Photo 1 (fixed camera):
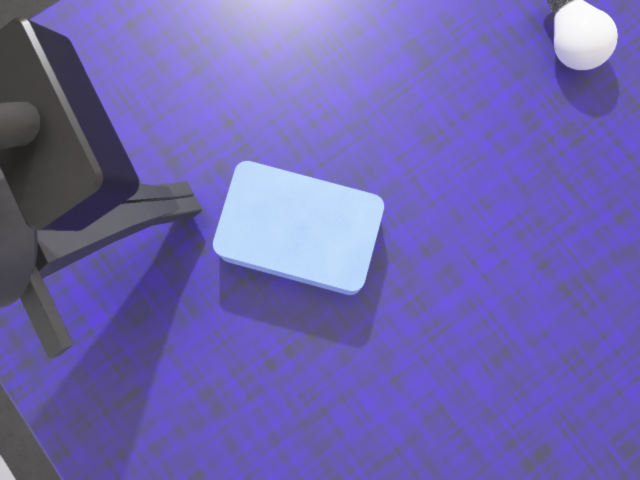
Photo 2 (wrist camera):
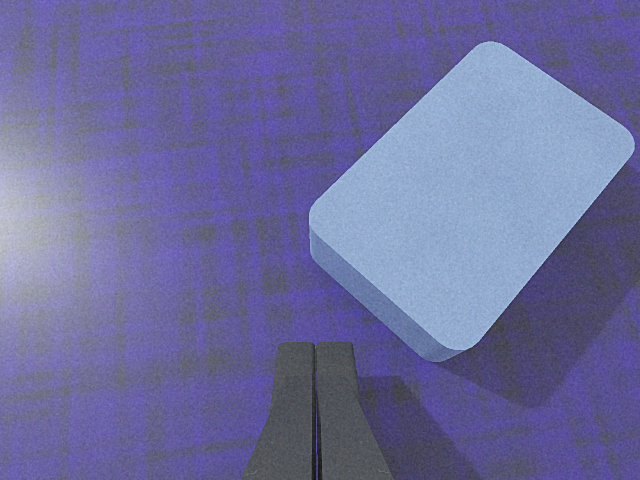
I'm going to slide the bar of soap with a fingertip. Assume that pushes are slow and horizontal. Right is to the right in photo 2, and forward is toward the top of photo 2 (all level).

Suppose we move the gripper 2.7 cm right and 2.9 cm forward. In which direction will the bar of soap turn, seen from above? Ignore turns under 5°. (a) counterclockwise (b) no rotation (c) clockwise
b

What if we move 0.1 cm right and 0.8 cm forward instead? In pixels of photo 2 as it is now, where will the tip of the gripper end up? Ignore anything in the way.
[317, 328]

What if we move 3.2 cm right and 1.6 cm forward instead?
[431, 299]
